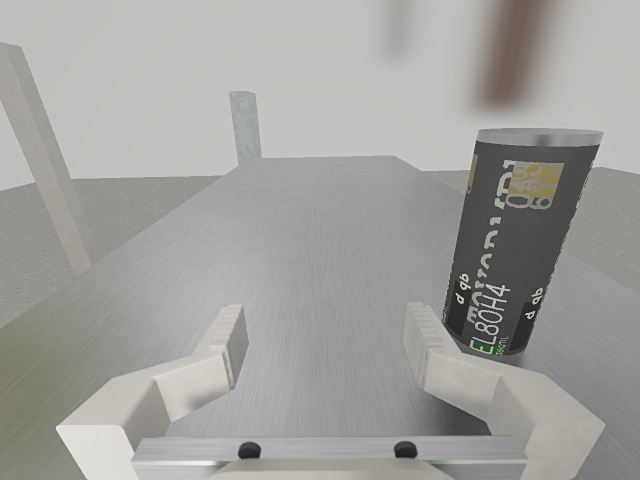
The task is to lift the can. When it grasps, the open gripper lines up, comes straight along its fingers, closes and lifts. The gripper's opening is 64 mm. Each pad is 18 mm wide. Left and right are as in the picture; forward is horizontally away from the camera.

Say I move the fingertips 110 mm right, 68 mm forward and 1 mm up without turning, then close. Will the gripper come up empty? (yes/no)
no

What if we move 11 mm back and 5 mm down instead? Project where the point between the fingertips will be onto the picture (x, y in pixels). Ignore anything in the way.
[326, 354]

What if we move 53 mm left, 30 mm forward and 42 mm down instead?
[230, 348]
